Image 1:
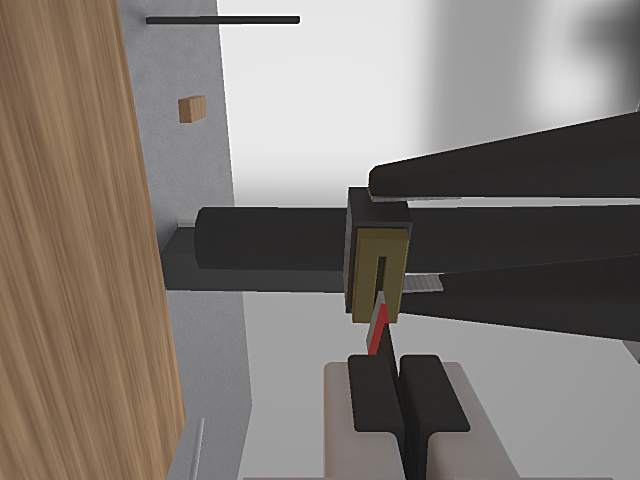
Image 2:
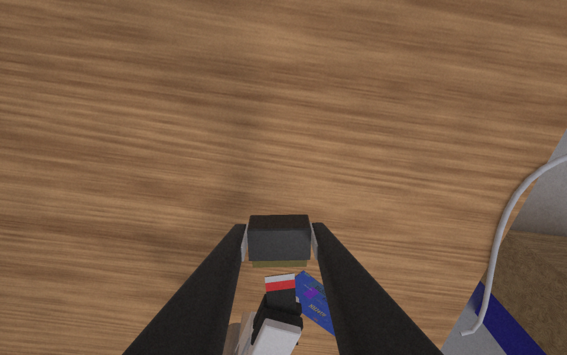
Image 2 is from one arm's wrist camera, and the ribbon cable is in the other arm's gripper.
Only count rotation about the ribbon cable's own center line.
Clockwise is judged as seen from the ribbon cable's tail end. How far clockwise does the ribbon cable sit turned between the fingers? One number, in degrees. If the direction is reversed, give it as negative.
6.9

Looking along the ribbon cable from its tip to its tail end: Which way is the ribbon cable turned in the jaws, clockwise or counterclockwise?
counterclockwise

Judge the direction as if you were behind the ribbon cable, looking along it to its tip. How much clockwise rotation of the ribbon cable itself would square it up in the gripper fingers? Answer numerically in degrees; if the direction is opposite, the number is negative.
-6.9

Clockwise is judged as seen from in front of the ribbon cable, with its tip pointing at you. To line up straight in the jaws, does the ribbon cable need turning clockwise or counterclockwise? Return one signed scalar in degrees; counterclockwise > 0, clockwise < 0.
-6.9
